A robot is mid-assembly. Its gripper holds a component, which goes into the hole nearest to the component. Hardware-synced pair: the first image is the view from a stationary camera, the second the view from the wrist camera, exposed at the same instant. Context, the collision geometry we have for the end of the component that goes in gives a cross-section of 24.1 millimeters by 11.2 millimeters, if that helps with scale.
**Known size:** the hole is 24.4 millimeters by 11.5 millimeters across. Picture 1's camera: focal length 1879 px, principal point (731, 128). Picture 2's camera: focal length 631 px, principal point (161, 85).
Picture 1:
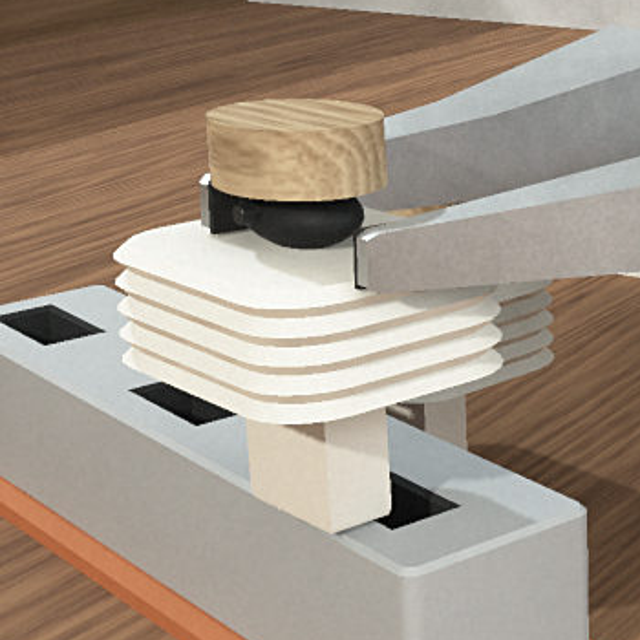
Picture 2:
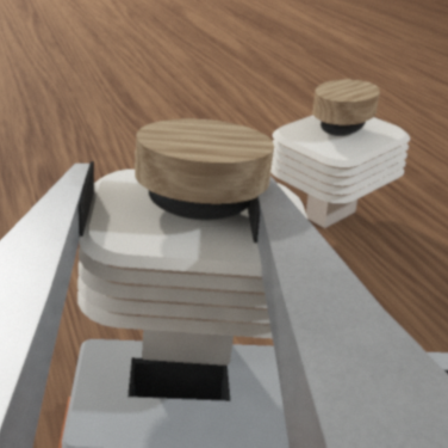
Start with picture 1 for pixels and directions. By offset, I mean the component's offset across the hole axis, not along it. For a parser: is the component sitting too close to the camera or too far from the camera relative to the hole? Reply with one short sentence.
It is too close to the camera.
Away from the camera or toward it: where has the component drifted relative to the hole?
Toward it
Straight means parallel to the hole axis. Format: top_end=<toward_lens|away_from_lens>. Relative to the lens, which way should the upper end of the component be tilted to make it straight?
top_end=toward_lens
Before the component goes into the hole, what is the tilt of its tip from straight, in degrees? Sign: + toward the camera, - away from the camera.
+1.9°
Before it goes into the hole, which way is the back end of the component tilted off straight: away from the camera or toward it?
The back end is tilted 1.9° away from the camera.
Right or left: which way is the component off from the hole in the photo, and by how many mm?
Left, 9.7 mm
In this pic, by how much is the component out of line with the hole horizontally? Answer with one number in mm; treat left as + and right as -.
+9.7 mm
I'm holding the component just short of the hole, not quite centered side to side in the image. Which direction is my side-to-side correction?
Rightward.
